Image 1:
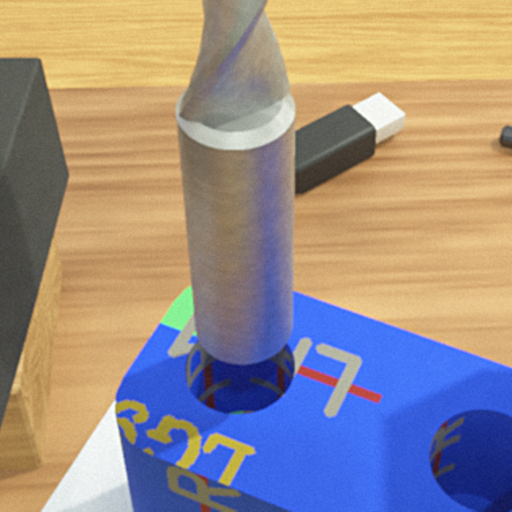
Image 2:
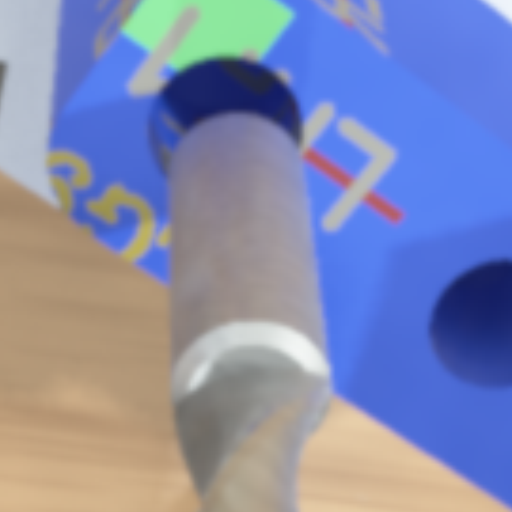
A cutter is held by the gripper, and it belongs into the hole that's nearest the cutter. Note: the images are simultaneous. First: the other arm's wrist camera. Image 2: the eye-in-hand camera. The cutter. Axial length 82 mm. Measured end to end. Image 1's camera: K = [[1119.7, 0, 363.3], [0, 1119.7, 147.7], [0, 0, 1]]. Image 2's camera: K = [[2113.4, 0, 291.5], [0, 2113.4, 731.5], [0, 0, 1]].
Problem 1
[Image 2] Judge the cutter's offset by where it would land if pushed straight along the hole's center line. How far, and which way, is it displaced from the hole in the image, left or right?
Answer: 0.7 mm right
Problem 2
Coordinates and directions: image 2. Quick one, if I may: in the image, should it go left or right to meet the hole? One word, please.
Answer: left
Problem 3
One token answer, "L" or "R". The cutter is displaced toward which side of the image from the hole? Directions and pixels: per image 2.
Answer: R
